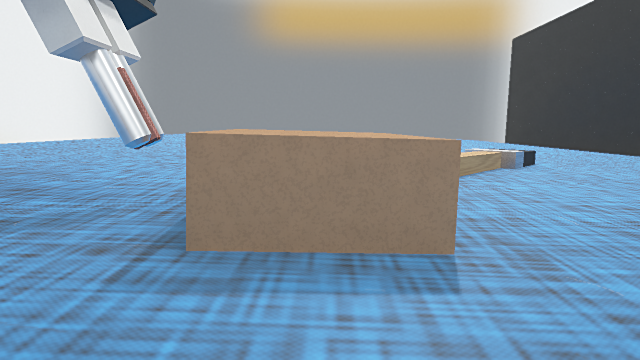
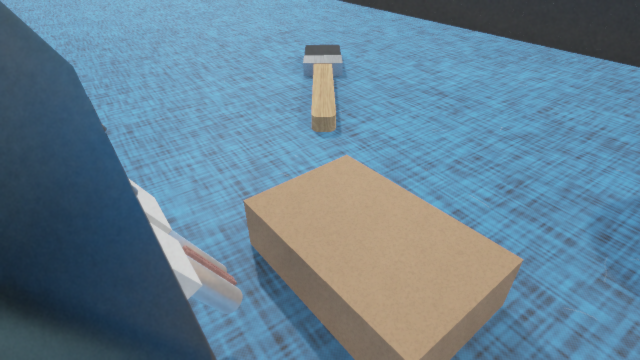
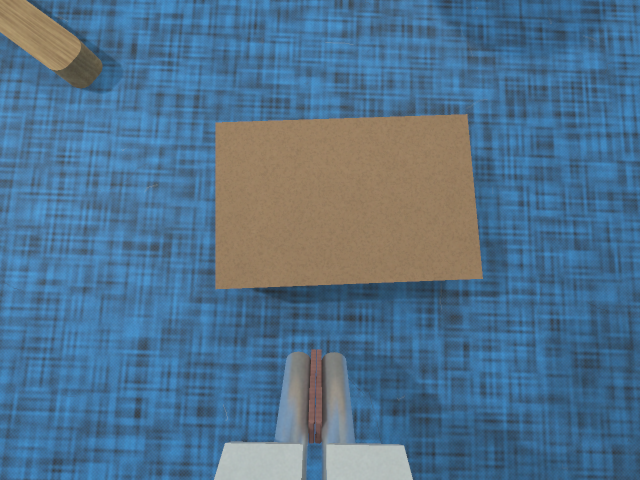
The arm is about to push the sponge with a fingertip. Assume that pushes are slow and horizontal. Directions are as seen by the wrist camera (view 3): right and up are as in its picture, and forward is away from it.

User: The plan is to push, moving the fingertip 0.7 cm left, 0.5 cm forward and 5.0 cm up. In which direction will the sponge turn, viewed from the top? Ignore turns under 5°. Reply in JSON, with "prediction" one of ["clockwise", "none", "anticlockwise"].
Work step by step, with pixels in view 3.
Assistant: The push goes from (316, 358) to (297, 220).
In view 3, it goes mostly up.
The center of mass is at (342, 206). Projected to the push's height, it's at (344, 202).
The push's line passes left of the center of mass.
Pushing up, left of the center of mass, turns it clockwise.
Answer: {"prediction": "clockwise"}
